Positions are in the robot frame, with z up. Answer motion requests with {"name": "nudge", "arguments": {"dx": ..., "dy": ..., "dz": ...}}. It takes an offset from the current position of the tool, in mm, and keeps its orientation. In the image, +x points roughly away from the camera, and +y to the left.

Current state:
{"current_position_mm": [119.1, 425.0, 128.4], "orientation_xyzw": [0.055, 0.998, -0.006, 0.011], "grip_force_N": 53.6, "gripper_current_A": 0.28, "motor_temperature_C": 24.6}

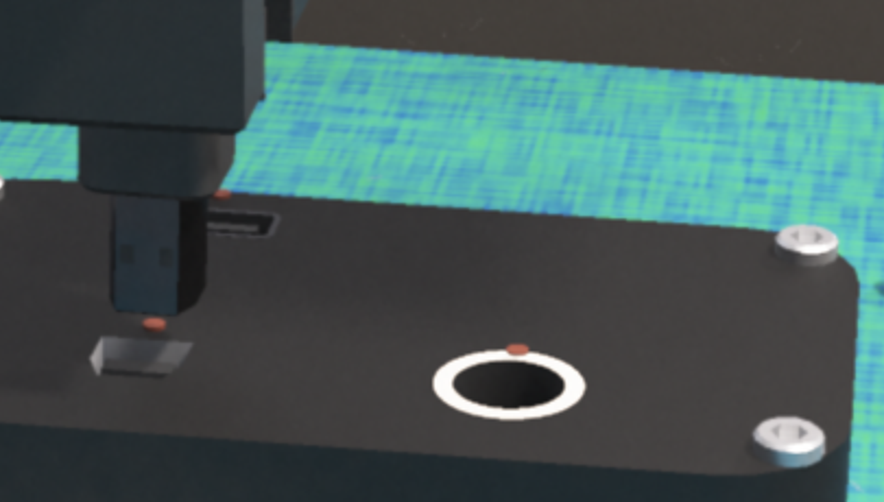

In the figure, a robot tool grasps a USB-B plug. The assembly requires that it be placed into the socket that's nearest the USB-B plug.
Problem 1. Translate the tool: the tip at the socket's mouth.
{"name": "nudge", "arguments": {"dx": -0.5, "dy": 1.4, "dz": -5.6}}
